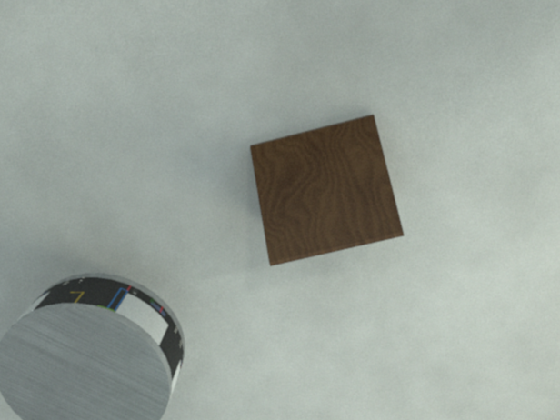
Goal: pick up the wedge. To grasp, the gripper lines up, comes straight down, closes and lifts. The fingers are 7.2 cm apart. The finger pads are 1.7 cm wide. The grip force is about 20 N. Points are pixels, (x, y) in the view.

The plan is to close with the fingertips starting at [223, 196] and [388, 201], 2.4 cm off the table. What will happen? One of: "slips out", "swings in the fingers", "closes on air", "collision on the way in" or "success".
collision on the way in
